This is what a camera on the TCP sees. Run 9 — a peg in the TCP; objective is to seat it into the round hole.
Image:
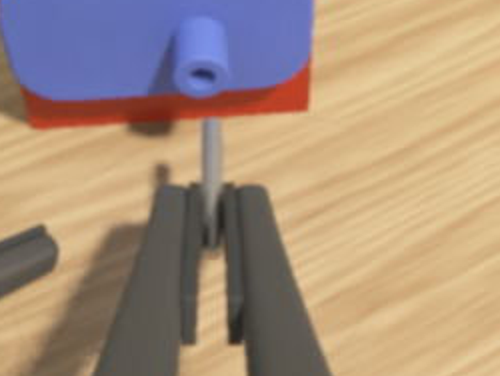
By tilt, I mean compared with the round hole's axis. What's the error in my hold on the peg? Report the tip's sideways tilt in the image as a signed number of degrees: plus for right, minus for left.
3°
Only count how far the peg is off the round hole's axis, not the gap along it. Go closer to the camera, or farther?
Closer.
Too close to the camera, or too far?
Too far.
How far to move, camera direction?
4 mm toward the camera.
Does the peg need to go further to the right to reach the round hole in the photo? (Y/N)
N
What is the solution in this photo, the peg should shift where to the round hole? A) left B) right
A
